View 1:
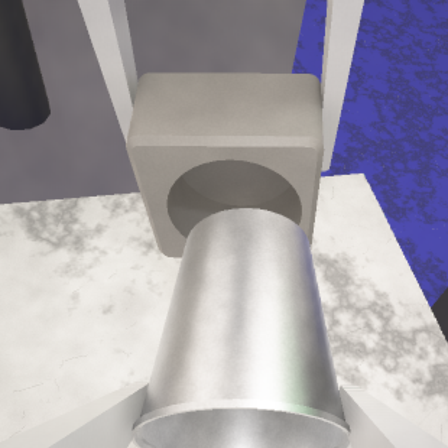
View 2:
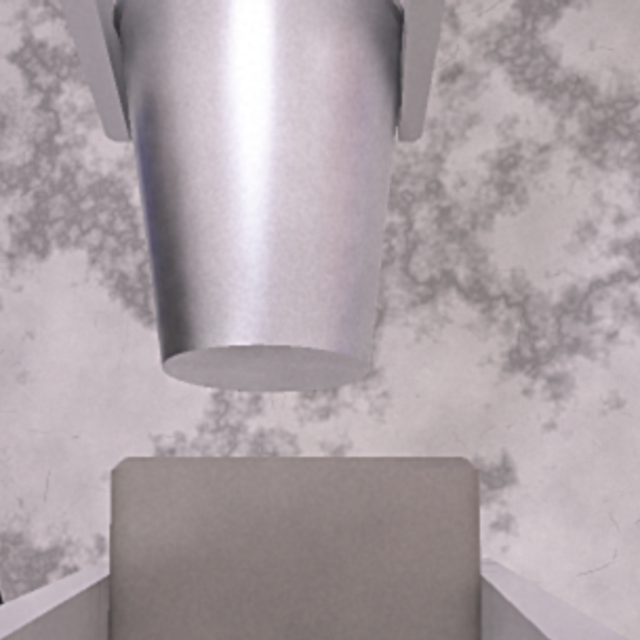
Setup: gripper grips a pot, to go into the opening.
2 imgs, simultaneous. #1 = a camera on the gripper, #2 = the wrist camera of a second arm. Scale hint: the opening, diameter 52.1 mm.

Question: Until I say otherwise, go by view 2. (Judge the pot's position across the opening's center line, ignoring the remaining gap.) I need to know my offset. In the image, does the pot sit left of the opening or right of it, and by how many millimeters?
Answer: Left of it, 6.4 mm

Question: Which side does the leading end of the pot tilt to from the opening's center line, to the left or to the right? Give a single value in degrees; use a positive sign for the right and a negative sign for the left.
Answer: +1

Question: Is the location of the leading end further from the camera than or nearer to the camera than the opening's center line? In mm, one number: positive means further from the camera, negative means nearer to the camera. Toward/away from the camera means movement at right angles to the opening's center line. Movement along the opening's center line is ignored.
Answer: -3.6

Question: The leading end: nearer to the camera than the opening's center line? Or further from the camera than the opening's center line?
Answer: Nearer
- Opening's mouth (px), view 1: [234, 213]
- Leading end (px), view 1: [248, 252]
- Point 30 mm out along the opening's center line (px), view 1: [231, 277]
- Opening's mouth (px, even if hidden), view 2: [295, 473]
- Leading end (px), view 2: [266, 371]
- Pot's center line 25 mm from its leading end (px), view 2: [266, 258]
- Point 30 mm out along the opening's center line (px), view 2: [295, 339]
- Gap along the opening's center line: 21.8 mm
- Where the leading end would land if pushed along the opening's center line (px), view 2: [266, 471]
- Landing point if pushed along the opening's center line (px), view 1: [250, 206]

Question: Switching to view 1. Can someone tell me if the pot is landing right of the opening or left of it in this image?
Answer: It's landing right of it.
